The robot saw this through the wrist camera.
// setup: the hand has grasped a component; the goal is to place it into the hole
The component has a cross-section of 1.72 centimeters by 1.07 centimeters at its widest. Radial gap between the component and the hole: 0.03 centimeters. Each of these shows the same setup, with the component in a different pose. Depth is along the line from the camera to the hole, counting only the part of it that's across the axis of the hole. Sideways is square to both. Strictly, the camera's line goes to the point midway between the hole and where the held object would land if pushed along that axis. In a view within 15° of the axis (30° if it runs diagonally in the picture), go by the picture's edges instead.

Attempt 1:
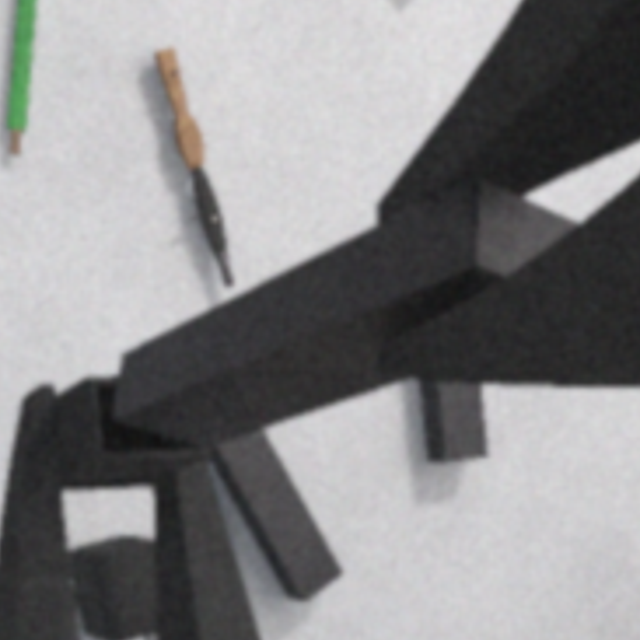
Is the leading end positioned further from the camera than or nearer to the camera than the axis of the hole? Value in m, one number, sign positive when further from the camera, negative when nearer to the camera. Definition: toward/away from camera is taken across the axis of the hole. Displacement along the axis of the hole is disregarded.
-0.0016

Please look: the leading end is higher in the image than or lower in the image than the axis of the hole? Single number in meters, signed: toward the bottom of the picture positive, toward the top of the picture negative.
-0.0013

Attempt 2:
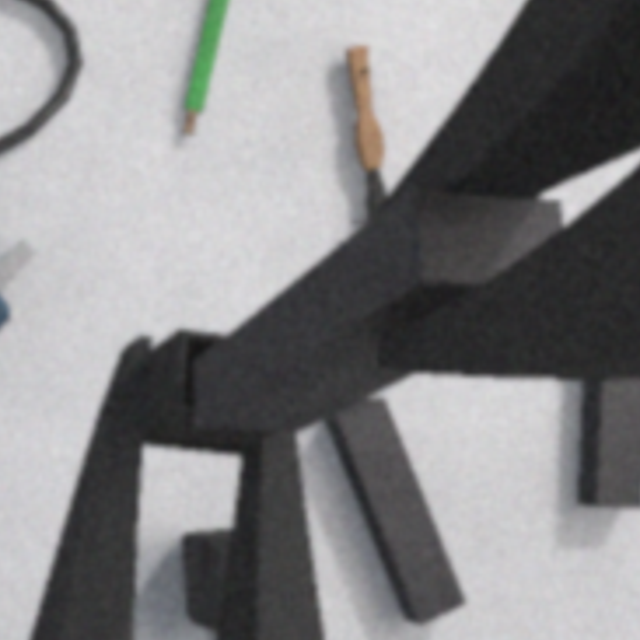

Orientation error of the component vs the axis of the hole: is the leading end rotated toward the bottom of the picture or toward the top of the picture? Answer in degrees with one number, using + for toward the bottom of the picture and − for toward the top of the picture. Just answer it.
3

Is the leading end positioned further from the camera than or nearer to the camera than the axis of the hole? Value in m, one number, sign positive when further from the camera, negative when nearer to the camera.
-0.0024

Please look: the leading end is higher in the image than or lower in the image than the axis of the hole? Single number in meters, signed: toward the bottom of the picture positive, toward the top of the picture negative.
0.0035

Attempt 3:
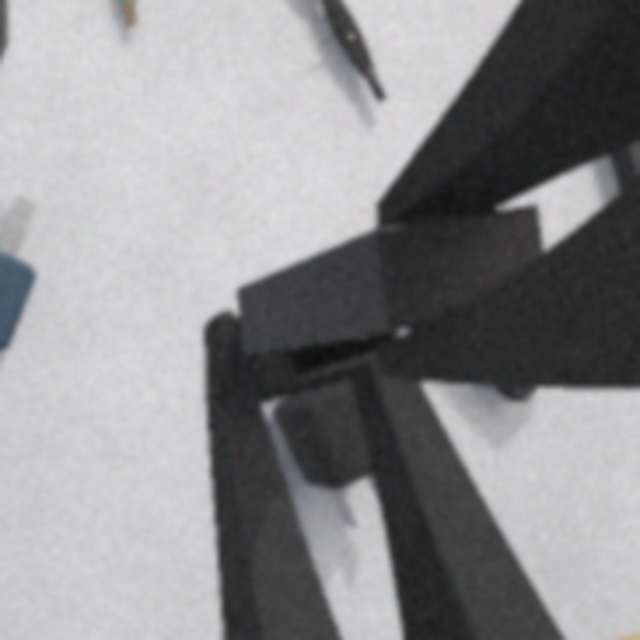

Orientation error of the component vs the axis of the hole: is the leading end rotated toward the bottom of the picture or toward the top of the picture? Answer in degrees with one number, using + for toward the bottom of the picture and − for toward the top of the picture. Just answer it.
-3

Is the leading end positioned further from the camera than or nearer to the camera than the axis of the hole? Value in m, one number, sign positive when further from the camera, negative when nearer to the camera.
-0.0073

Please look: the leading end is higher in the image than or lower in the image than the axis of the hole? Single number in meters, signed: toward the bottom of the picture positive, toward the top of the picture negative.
-0.0049

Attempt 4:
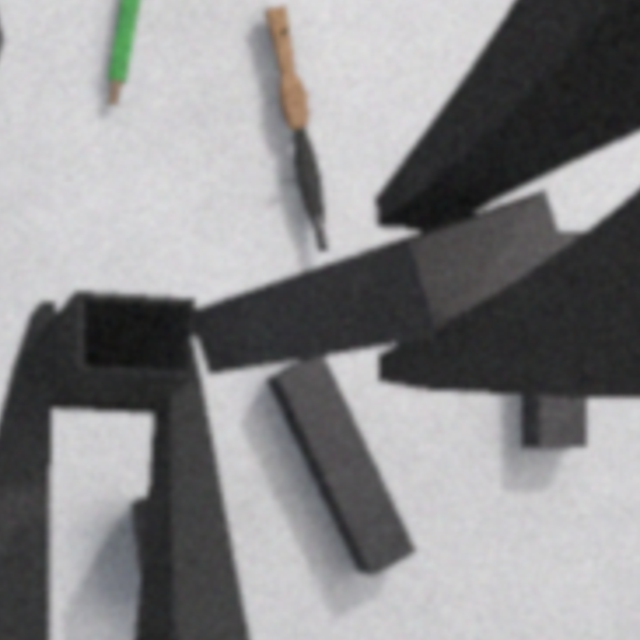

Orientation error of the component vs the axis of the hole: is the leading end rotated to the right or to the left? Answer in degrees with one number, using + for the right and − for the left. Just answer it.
0

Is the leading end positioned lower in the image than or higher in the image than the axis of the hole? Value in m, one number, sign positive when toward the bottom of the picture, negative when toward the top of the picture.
0.0004

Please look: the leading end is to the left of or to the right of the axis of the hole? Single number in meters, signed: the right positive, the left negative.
0.0151

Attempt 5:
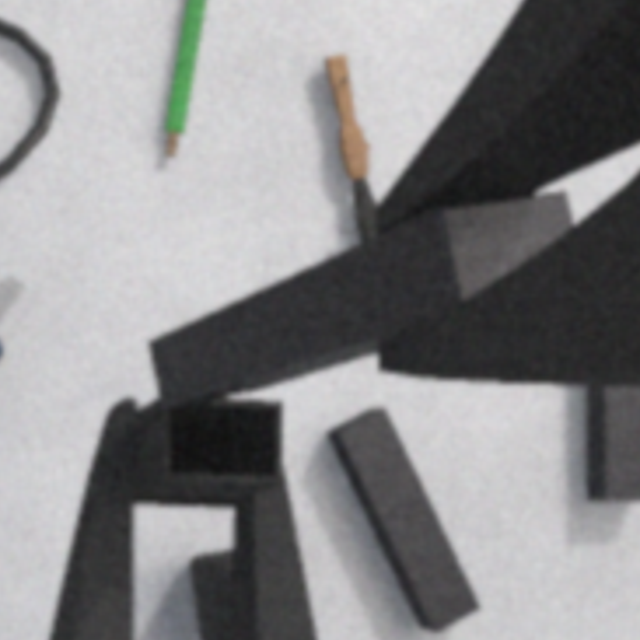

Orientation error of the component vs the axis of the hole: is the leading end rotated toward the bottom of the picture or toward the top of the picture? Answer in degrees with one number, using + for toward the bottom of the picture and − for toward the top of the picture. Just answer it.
-5

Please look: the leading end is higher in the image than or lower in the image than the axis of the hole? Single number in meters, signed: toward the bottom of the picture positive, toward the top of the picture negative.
-0.0119

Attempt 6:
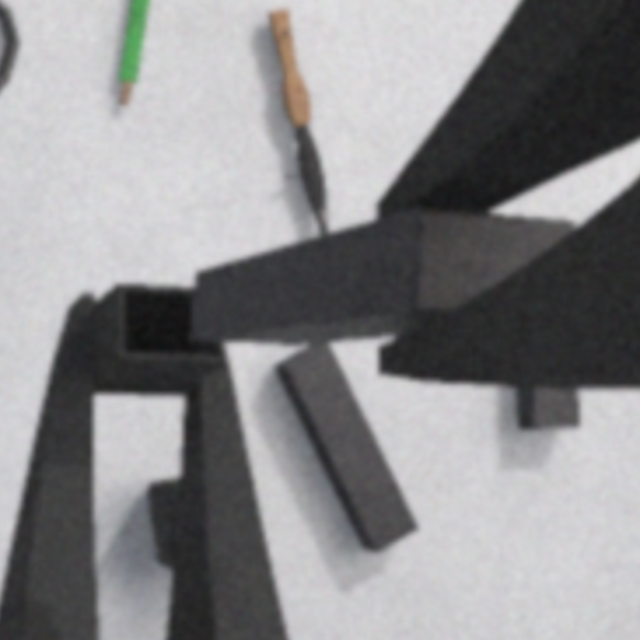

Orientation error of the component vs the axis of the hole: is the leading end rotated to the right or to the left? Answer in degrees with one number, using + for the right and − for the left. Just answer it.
0

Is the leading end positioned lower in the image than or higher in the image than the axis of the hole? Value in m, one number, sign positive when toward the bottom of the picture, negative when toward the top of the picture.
0.0036

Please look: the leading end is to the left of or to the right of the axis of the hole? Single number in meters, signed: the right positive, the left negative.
0.0033

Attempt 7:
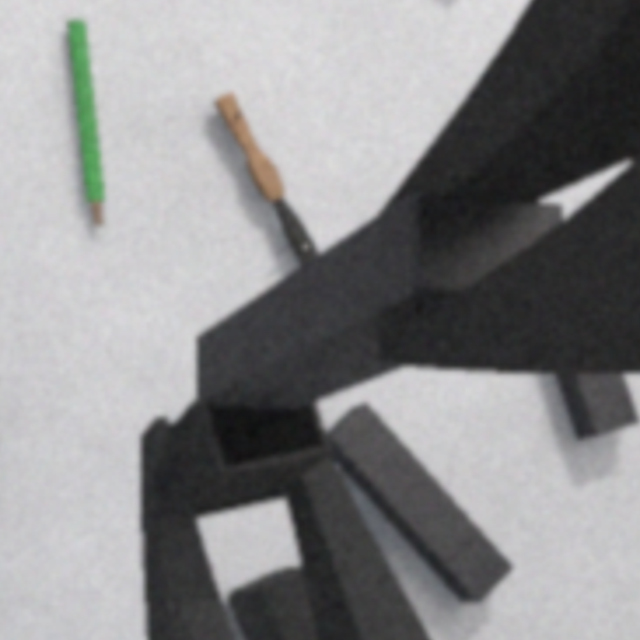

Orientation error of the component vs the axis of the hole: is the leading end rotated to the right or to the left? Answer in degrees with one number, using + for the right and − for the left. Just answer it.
-2

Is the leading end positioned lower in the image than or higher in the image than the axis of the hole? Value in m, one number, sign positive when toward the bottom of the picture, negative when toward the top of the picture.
-0.0052

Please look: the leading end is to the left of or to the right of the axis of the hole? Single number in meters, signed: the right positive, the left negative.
-0.0063

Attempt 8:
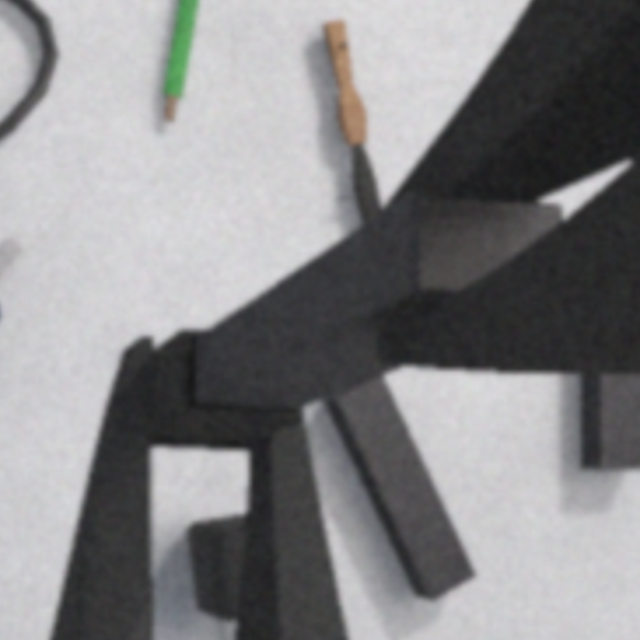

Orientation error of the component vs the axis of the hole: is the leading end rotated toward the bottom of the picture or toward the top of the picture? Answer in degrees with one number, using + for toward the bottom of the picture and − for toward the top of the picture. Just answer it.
0

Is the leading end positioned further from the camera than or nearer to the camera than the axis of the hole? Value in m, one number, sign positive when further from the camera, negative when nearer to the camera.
0.0000

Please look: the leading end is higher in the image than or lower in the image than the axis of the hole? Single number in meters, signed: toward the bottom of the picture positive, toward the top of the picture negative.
0.0000
